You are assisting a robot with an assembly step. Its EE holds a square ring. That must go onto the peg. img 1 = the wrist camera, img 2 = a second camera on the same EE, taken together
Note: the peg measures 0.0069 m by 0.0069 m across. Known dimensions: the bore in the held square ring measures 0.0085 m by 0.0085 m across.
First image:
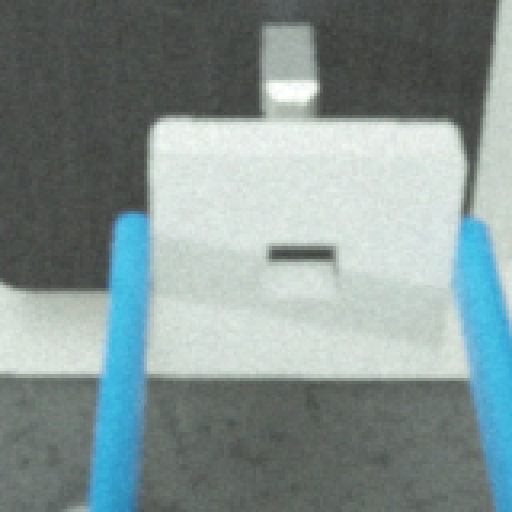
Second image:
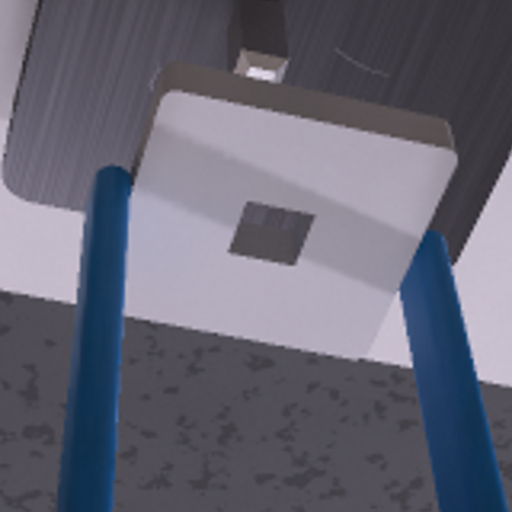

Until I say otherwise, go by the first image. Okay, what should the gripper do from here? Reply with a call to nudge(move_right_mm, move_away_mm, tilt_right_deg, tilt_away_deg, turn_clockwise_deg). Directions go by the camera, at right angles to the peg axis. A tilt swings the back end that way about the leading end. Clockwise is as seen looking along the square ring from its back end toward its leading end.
nudge(0.1, -0.1, 0, 0, 0)
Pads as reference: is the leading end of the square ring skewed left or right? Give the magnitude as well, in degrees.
0°
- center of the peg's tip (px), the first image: (291, 111)
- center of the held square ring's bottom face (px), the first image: (299, 235)
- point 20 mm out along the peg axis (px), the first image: (298, 208)
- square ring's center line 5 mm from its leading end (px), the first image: (301, 264)
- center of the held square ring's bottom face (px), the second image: (268, 200)
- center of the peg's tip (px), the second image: (259, 80)
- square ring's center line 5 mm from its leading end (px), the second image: (270, 227)
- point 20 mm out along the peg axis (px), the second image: (266, 174)
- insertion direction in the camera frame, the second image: [0.00, -0.51, 0.86]
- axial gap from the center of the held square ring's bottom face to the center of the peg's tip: 25 mm
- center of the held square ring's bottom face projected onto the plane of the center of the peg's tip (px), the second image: (259, 79)
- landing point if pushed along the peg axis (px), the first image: (290, 111)
